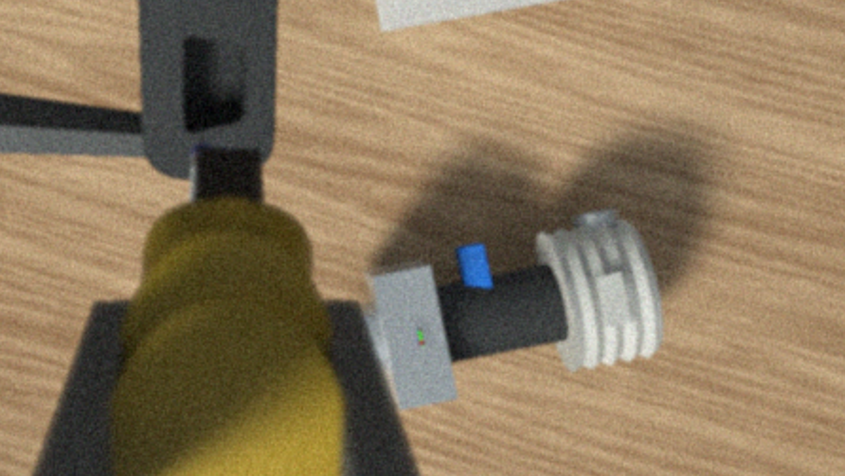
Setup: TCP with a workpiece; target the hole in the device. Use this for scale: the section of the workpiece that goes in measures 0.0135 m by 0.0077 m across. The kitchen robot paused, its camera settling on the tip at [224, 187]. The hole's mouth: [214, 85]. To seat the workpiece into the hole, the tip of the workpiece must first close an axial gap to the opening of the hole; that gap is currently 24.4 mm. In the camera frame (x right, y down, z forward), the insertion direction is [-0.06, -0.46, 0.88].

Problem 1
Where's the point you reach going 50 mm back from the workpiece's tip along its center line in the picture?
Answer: [224, 435]

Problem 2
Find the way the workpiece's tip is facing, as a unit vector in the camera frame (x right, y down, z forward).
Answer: [0.00, -0.36, 0.93]

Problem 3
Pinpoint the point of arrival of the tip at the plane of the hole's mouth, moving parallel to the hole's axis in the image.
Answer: [213, 95]

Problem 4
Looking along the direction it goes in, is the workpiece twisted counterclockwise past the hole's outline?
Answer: No.

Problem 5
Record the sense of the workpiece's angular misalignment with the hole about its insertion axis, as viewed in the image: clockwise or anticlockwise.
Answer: clockwise

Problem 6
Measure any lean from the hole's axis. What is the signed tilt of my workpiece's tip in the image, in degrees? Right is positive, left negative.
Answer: 3°

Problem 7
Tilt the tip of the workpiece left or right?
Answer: Left

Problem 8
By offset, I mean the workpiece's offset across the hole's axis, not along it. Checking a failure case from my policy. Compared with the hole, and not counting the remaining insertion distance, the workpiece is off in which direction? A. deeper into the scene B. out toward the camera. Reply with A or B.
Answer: A

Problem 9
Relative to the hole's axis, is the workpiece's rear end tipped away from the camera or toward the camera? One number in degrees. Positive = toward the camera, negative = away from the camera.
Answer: 7

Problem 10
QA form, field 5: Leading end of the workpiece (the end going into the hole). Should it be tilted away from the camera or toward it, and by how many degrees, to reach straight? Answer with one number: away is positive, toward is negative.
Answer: -7°
